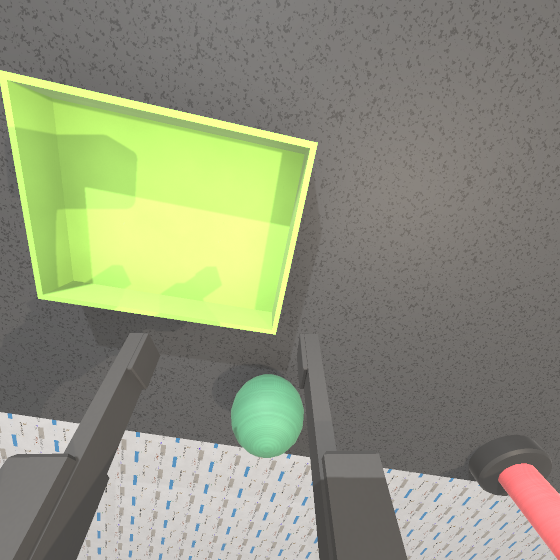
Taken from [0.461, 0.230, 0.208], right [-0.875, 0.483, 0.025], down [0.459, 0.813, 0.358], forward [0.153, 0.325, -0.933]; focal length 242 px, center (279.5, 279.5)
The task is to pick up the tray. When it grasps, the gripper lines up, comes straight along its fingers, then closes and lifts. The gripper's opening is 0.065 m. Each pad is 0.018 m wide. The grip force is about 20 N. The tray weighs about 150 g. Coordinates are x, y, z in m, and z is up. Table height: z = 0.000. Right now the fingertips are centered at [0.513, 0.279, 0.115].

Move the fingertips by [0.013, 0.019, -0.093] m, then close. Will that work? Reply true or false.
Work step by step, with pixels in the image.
Open fingertips: [208, 300] and [284, 300]
Their height above the table: 0.022 m
Way in: a finger hits the tray at [203, 320].
Answer: false
